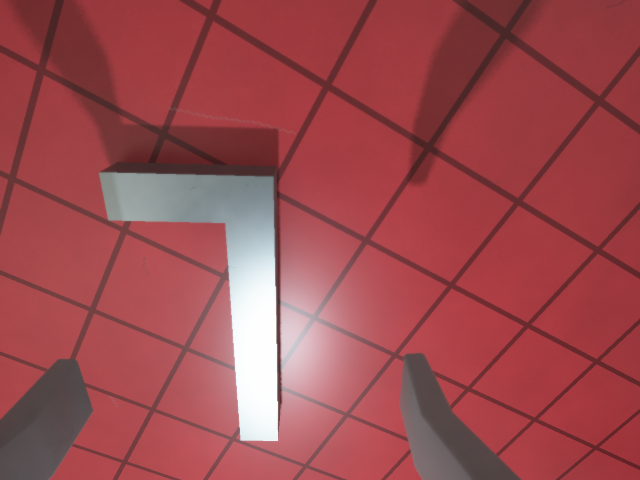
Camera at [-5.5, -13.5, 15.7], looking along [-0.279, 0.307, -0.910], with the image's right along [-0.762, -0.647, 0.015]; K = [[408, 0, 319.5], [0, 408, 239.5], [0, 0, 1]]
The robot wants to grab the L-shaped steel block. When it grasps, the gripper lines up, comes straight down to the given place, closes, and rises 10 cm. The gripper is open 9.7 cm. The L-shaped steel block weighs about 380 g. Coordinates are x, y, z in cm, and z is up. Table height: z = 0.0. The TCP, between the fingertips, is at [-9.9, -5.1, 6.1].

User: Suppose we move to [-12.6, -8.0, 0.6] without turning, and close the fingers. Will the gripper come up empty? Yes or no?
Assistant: Yes
